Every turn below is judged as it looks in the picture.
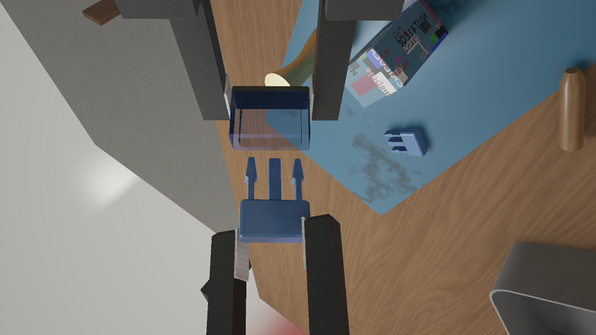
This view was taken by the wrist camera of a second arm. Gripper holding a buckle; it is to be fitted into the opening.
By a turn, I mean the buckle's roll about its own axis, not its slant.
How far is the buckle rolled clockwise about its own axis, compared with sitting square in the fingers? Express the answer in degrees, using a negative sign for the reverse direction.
31.2
